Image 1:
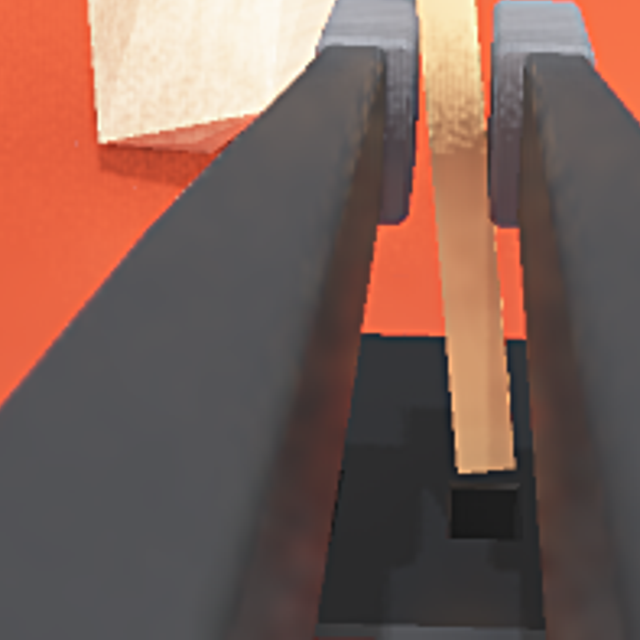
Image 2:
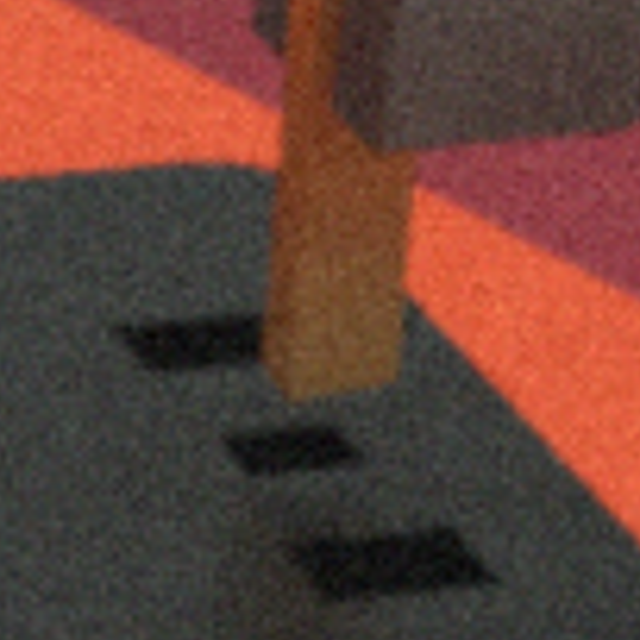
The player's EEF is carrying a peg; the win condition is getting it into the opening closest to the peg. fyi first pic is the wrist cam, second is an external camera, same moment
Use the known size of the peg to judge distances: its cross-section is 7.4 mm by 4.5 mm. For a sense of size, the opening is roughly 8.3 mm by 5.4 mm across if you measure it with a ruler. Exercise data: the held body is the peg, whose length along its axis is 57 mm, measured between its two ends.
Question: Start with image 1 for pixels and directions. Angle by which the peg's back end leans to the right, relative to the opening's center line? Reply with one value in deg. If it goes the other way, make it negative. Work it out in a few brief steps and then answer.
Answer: Tip at [486, 453]
30 mm back along its center line: [453, 79]
If it were straight, that would be at [502, 85]
The difference has a component of 49.3 px to the left
At about 12.64 px/mm, that's 49.3 / 12.64 = 3.9 mm
Its back end leans asin(3.9 / 30) = 7° that way, so its tip points to the right
Final answer: -7
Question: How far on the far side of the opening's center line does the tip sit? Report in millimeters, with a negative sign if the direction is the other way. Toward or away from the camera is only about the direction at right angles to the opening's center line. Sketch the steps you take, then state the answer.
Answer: Image 1: tip at [486, 453], opening at [484, 510]
Image 2: tip at [328, 372], opening at [295, 448]
Let g be the gap along the axis, d the offset away from image 1's camera, and s the offset to the right in image 1
s ≈ -0.1 mm
In image 1 it looks 4.2 mm out along the axis: 0.88 g + 0.47 d = 4.2
In image 2 it looks 1.5 mm across the axis (right is positive): -0.91 d - 0.4 s = 1.5
Solving: g = 5.6 mm, d = -1.6 mm
Final answer: -1.6
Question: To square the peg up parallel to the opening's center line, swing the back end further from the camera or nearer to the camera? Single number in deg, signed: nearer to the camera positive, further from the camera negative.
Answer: +5
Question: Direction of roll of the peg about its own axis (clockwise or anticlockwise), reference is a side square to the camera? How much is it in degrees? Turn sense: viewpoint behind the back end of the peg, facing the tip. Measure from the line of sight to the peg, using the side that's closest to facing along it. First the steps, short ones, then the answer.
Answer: Across its tip, its midline runs from [458, 455] to [513, 450]
Square to the camera, that would run from [458, 456] to [513, 450]
So it's rolled about 2° clockwise
Final answer: 2° clockwise
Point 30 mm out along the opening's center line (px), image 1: [500, 149]
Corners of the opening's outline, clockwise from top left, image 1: [452, 484], [516, 486], [518, 537], [450, 535]
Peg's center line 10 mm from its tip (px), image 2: [339, 248]
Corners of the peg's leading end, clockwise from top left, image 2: [262, 363], [369, 344], [395, 381], [288, 401]
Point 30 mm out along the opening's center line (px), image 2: [346, 35]
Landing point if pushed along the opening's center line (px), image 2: [319, 446]
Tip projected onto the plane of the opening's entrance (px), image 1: [483, 520]
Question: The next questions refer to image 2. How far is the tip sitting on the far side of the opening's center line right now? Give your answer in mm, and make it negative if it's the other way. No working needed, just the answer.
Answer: +0.6
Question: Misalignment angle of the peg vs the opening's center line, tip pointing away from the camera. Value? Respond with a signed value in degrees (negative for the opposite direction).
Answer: +9
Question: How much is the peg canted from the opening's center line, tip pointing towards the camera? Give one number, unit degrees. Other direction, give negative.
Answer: -9
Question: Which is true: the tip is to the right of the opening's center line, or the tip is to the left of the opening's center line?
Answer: Right
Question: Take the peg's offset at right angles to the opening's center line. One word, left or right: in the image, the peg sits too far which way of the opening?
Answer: right
